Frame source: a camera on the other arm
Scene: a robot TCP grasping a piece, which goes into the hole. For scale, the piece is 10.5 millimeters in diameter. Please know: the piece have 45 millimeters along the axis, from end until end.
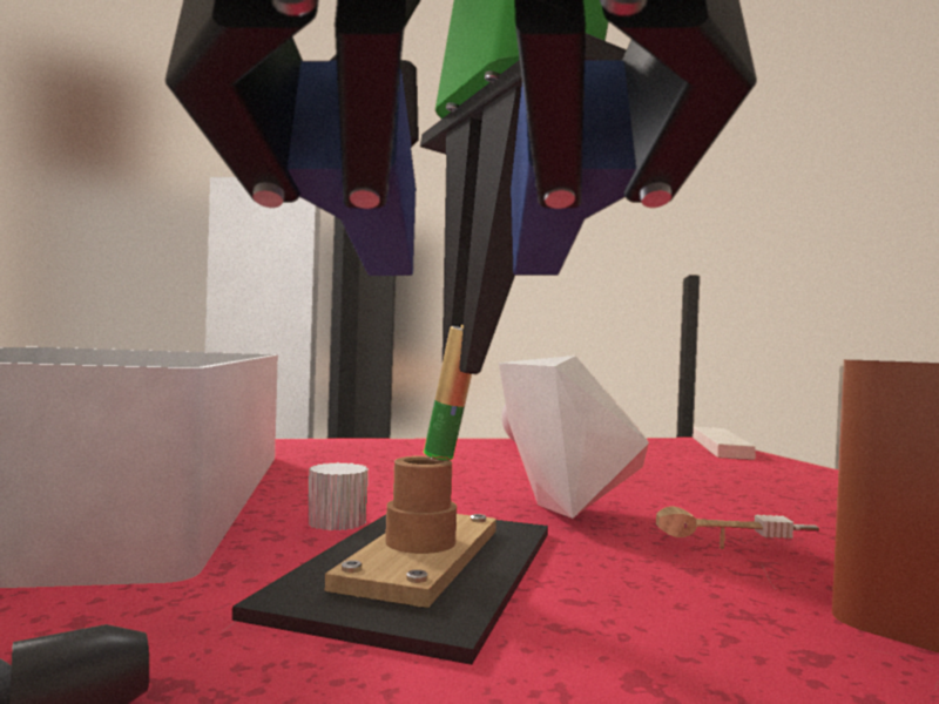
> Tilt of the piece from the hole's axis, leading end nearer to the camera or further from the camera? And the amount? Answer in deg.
Further, 6.4°
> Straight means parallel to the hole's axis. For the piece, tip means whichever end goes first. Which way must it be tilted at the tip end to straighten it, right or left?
right
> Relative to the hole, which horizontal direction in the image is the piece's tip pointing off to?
Left
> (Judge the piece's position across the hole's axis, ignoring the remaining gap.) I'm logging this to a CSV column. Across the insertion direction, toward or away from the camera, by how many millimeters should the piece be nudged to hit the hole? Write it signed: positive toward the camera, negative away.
4
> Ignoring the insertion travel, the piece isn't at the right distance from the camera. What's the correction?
Bring it closer to the camera.
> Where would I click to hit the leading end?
[438, 455]
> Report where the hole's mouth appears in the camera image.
[423, 460]
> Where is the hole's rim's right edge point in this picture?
[441, 461]
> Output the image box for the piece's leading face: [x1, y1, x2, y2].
[423, 450, 452, 461]
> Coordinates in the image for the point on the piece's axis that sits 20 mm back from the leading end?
[450, 399]
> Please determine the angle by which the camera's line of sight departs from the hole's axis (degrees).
79.5°
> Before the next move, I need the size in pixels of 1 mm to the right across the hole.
3.0
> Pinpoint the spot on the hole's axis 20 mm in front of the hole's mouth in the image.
[425, 400]
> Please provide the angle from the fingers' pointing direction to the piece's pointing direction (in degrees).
5.1°
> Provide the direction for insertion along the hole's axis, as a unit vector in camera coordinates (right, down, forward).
[-0.04, 1.00, 0.02]
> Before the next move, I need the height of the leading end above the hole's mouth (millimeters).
1 mm
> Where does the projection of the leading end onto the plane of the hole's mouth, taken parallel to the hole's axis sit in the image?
[438, 459]
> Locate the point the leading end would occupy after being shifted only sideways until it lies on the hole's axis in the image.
[423, 457]
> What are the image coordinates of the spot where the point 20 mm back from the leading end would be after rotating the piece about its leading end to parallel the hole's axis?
[440, 397]
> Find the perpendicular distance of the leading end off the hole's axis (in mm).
6 mm
